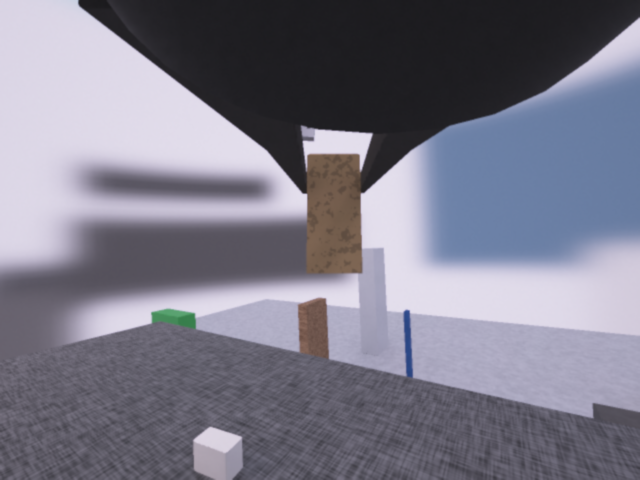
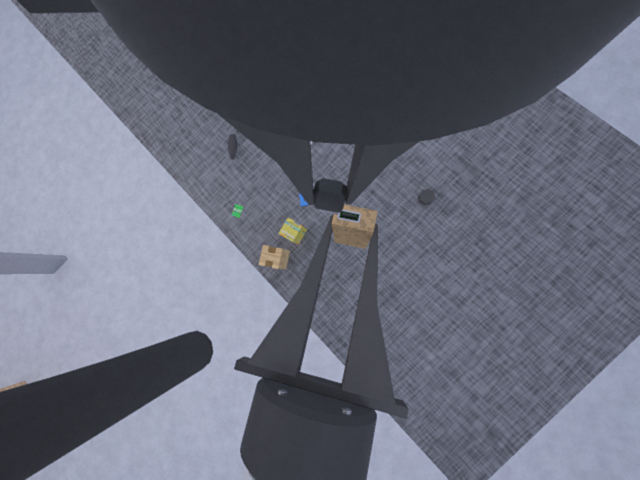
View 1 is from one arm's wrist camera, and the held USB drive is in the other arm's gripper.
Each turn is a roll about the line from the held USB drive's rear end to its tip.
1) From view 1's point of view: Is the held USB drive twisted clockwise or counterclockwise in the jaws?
counterclockwise

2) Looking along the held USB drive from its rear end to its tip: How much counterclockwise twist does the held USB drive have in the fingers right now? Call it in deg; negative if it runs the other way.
-12

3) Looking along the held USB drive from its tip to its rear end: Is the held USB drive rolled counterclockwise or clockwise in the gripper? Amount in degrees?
12° counterclockwise
